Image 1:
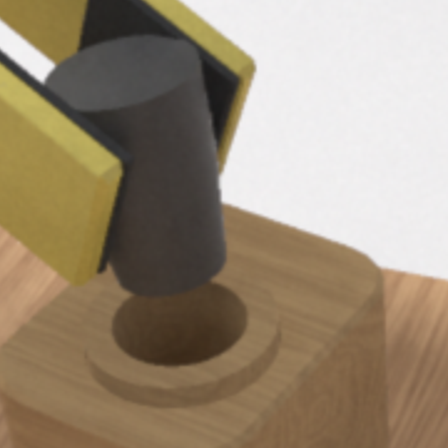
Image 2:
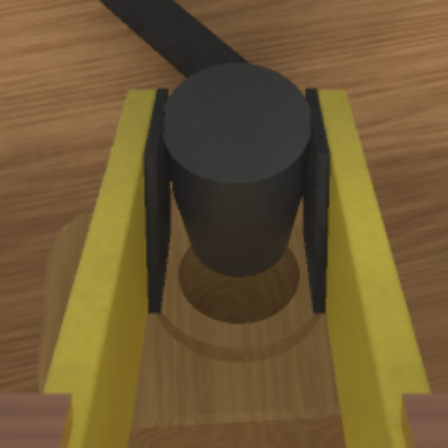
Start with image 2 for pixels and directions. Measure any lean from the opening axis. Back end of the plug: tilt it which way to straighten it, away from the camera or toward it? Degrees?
Away from the camera, 9°
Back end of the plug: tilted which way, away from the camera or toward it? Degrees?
Toward the camera, 9°
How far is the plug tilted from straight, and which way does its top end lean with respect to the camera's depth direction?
9 degrees, top end toward the camera
